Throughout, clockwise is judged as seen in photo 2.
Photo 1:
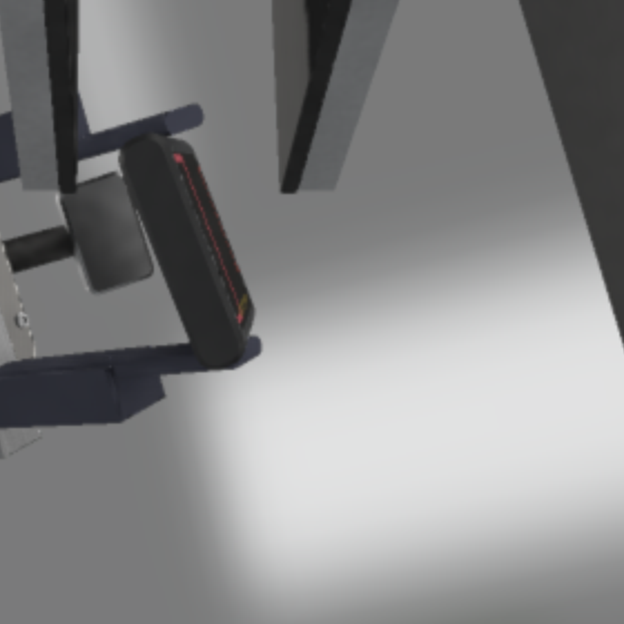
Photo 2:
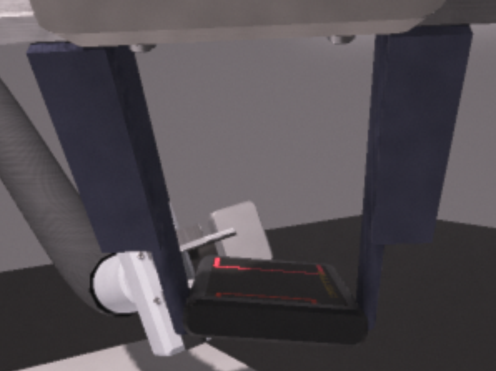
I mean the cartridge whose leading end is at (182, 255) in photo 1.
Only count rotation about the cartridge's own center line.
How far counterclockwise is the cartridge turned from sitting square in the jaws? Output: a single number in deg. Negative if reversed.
-7
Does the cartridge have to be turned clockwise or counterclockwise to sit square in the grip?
Counterclockwise
